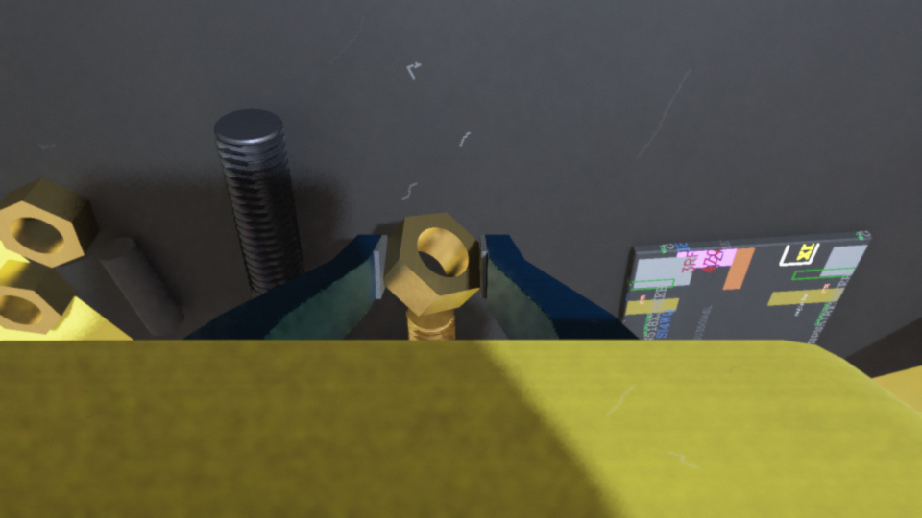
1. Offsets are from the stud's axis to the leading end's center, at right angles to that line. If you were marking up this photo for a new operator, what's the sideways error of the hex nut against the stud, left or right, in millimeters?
Left, 1.8 mm

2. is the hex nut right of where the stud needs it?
no

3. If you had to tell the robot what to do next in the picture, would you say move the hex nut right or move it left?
I'd say move it right.

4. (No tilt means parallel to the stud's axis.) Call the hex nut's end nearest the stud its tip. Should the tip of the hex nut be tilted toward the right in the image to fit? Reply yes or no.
yes

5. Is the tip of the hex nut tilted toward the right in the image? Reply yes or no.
no

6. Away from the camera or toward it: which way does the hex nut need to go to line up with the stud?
away

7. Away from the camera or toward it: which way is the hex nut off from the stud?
toward

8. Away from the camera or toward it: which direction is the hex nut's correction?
Away from the camera.

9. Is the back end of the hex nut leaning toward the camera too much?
Yes

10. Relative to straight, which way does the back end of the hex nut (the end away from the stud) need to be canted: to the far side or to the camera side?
Far side

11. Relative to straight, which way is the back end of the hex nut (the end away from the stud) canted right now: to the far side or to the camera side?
Camera side
